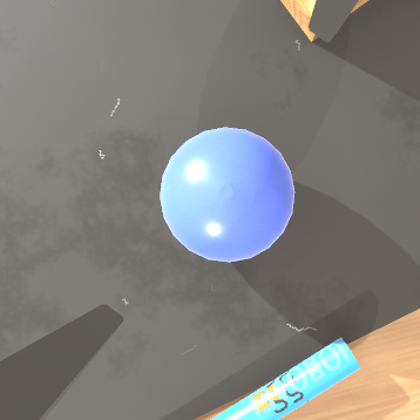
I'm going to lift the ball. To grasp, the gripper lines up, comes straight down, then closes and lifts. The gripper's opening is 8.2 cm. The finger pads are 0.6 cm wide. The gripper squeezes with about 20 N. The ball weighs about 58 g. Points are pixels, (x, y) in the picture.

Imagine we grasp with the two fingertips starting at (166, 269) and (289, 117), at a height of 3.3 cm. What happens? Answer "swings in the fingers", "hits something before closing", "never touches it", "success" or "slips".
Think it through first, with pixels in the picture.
Way in: clear.
The fingers overlap it by 2.4 cm from their tips.
Width at the pads: 5.5 cm
Once gripped, the pads press on it about 10° from head-on.
Weight: about 58 g
Center of mass: (227, 194), 0.1 cm horizontally from the middle of where it's gripped
The pads can hold that.
Answer: success
